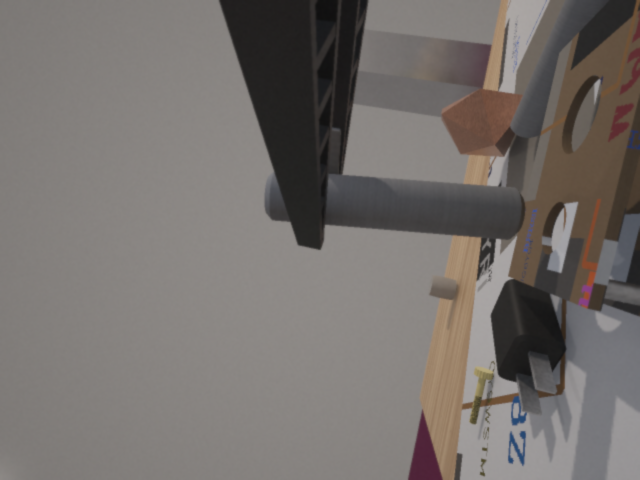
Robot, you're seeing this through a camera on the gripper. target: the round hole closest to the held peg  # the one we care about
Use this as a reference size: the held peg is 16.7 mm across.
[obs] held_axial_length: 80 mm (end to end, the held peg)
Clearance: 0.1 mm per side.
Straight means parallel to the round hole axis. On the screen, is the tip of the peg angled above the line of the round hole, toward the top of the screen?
Yes
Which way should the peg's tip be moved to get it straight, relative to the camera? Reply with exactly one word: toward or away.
toward
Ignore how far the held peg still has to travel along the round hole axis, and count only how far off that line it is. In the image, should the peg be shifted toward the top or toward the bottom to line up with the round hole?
Toward the bottom
